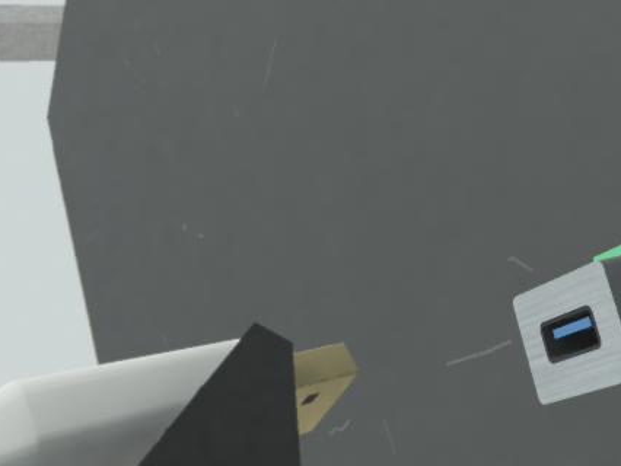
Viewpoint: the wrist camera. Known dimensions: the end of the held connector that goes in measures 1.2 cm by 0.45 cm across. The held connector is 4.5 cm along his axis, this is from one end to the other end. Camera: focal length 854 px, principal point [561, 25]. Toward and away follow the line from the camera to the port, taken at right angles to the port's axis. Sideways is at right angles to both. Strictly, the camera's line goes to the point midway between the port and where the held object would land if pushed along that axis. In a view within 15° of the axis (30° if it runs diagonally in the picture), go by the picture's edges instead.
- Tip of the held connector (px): [328, 386]
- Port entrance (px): [569, 335]
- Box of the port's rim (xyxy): [541, 308, 599, 360]
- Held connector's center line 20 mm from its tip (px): [182, 425]
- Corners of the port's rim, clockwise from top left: [541, 327], [588, 308], [599, 343], [551, 360]
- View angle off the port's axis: 52°
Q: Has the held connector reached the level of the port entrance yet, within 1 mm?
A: No
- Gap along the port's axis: 39.0 mm
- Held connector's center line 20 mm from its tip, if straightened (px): [159, 435]
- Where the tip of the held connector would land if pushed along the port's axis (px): [562, 319]
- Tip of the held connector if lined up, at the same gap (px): [333, 406]
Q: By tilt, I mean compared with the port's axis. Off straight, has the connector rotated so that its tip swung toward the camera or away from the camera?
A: Away from the camera
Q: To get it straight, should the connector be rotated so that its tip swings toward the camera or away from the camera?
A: Toward the camera
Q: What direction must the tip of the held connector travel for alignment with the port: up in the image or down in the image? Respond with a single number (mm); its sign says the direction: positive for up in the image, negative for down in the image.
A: -2.5
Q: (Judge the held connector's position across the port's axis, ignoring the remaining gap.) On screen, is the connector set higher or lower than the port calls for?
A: higher
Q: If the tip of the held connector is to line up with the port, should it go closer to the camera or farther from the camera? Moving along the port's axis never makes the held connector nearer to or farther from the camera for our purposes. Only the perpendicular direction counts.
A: Closer
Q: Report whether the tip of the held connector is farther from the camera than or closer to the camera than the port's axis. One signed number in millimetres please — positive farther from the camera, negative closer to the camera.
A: 0.7
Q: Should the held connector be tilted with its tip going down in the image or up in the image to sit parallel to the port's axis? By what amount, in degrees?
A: 1° up
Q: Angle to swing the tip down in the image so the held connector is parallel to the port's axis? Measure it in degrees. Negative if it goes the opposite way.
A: -1
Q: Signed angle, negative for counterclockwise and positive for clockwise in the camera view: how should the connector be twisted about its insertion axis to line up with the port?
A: 24°
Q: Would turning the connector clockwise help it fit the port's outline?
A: Yes.
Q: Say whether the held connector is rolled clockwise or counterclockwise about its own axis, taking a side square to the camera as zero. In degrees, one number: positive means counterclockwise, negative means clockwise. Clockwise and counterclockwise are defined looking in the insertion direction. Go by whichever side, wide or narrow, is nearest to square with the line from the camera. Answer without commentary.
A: 27
